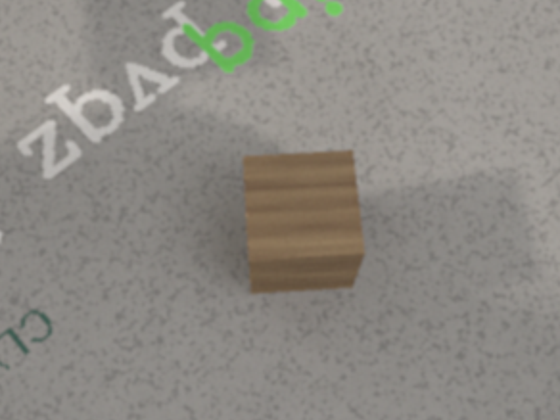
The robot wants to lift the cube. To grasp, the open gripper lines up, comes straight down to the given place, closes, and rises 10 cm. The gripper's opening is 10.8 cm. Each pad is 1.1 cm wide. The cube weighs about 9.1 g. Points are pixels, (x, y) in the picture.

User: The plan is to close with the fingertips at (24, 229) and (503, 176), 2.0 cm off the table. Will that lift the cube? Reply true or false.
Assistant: true
